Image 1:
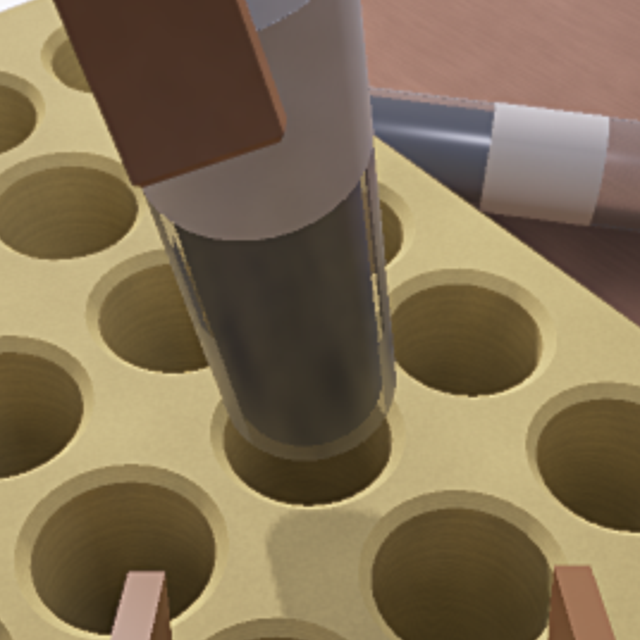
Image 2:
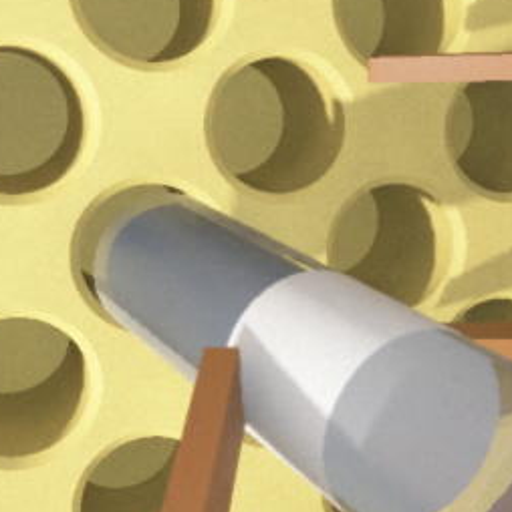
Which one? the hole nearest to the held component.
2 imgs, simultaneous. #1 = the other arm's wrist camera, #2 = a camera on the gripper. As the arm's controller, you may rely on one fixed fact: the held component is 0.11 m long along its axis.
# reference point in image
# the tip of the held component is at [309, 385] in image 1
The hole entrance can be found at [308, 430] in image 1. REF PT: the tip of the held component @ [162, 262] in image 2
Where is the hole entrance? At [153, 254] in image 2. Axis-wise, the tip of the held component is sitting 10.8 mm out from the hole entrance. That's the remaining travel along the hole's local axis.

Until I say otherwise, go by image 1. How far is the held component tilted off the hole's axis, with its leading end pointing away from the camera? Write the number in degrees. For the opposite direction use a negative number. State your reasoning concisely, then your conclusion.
If it were straight, the held component would be seen about 42° from end-on
It's seen about 30° from end-on
Its rear end leans 42 - 30 = 12° towards the camera, so its leading end points away from the camera
=> 12
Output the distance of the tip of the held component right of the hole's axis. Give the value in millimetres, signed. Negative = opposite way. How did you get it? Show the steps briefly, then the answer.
Leading end at [309, 385], hole at [308, 430]
Gap along the axis ≈ 10.8 mm
Pushed straight in, it lands at [308, 430]
Its miss has a component of 0.5 px right
Scale that way ≈ 6.23 px/mm
Offset = 0.5 / 6.23 = 0.1 mm
=> 0.1
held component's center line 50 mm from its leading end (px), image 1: [259, 172]
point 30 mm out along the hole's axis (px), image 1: [311, 294]
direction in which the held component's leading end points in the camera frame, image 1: [0.10, 0.43, 0.90]
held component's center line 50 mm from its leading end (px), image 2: [291, 348]
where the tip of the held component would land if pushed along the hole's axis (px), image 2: [153, 254]
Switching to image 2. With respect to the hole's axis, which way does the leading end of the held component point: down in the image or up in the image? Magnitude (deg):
up, 7 degrees
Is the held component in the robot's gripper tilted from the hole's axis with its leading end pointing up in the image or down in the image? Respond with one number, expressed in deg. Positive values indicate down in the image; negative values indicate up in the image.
-7
